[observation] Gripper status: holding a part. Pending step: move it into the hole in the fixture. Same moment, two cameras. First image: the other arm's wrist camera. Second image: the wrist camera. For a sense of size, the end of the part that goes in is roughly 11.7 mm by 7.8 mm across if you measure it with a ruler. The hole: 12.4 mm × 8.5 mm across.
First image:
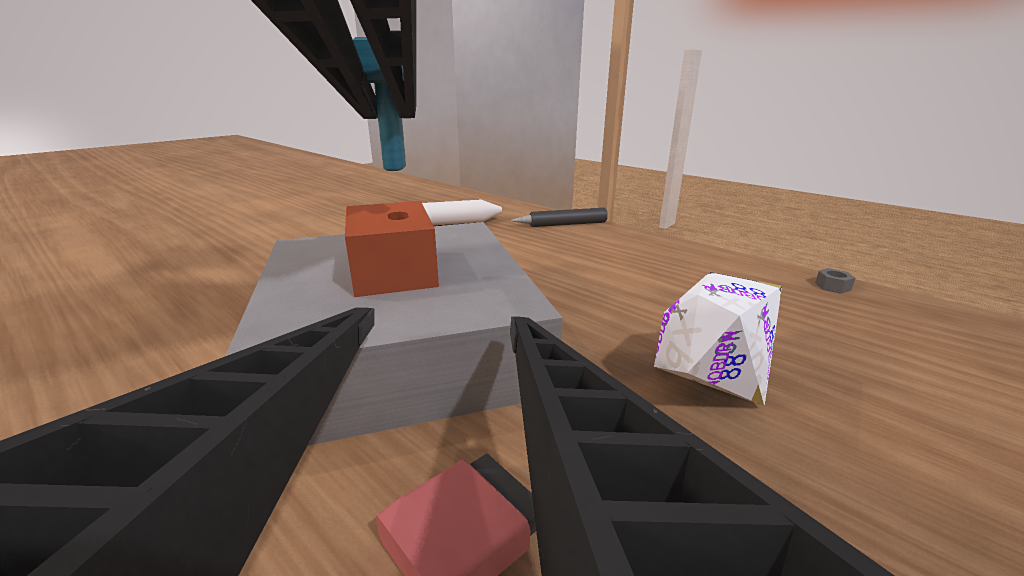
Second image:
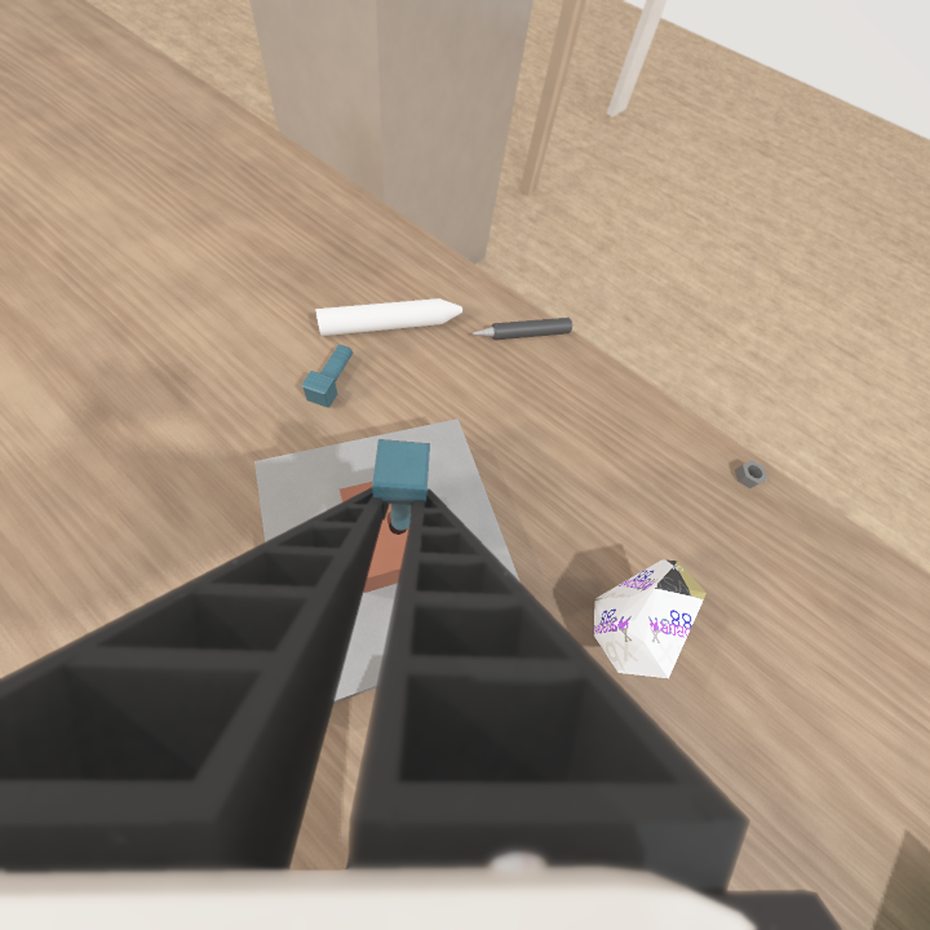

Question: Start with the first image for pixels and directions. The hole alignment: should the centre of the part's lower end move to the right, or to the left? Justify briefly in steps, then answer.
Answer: Lower end at (394, 168), hole at (398, 215)
Gap along the axis ≈ 20.9 mm
Pushed straight in, it lands at (400, 219)
Its miss has a component of 1.7 px to the right
Scale that way ≈ 2.44 px/mm
Offset = 1.7 / 2.44 = 0.7 mm
Final answer: left
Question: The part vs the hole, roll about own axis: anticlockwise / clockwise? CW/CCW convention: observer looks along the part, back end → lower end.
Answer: clockwise
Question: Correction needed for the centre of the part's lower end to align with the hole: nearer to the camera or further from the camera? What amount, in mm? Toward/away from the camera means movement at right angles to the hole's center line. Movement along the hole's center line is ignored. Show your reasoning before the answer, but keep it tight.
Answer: The first image: lower end at (394, 168), hole at (398, 215)
The second image: lower end at (401, 516), hole at (397, 521)
Let g be the gap along the axis, d the offset away from the first image's camera, and s the offset to the right in the first image
s ≈ 0.7 mm
In the first image it looks 18.4 mm out along the axis: 0.96 g + 0.28 d = 18.4
In the second image it looks 1.8 mm out along the axis: 0.35 g + 0.92 d + 0.15 s = 1.8
Solving: g = 21.0 mm, d = -6.1 mm
Final answer: further, 6.1 mm
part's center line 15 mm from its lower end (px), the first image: (391, 128)
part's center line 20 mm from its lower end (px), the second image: (401, 496)
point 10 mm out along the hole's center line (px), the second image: (397, 513)
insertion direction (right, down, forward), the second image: [-0.13, 0.47, 0.88]
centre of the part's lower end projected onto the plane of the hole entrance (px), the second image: (401, 533)
